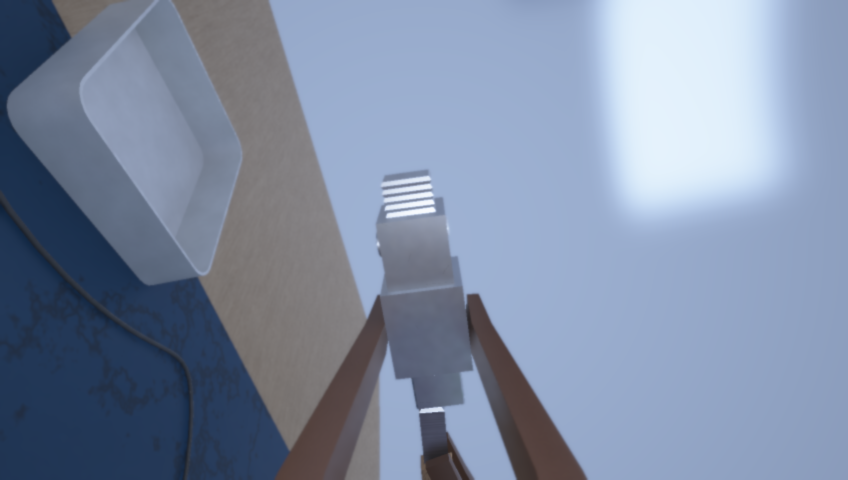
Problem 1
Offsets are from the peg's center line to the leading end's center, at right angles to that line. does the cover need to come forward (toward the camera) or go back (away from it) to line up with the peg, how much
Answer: back, 22.9 mm
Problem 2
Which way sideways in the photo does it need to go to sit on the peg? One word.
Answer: left
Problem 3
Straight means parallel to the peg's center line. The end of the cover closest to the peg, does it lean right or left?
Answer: It leans right.
